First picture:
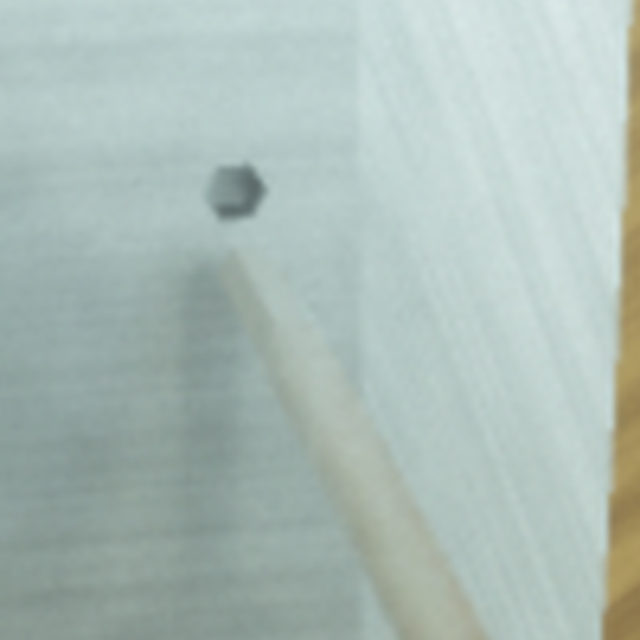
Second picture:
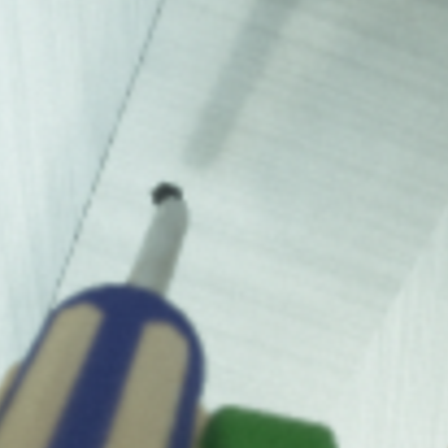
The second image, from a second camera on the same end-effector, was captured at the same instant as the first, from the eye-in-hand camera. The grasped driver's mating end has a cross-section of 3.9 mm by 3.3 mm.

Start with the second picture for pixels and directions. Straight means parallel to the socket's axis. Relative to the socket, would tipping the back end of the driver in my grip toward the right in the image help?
Yes
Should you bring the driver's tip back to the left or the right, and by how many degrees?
The left, 3°
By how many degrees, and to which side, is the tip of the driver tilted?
3° to the right
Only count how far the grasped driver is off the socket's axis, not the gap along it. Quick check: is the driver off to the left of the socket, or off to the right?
It's off to the right.
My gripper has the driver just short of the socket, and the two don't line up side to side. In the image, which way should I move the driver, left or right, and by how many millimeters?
Left, 0.9 mm
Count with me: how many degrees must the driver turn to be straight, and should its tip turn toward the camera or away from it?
17 degrees, toward the camera.
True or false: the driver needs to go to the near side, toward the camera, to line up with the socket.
False
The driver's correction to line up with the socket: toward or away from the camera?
Away
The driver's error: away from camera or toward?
Toward the camera.
